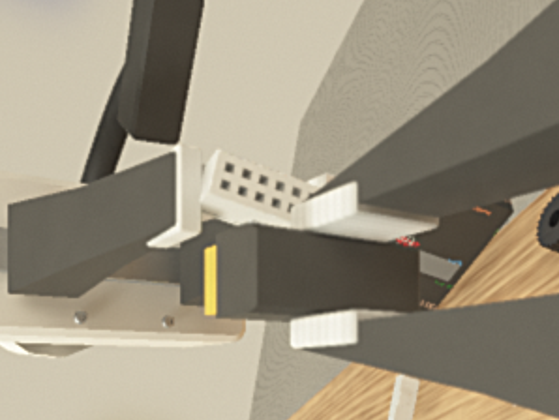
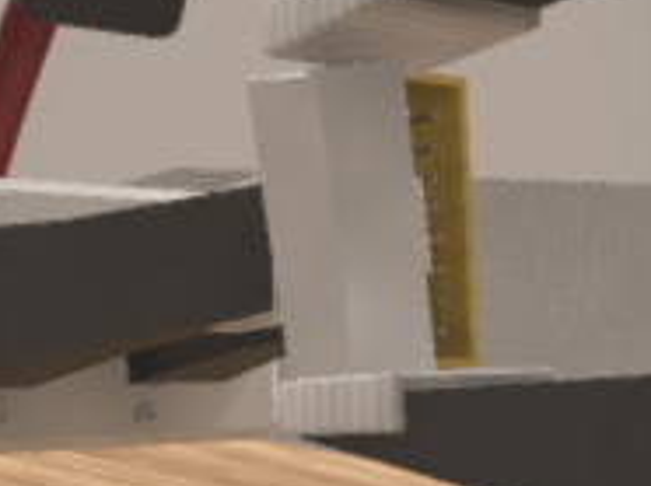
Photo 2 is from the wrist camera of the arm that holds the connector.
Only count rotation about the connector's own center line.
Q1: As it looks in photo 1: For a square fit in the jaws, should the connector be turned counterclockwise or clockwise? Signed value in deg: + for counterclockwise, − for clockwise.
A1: 13
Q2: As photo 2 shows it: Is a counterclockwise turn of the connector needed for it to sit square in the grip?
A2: no
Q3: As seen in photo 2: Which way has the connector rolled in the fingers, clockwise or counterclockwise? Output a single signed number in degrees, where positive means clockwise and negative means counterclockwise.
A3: -13
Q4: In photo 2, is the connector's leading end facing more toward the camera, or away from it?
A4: away
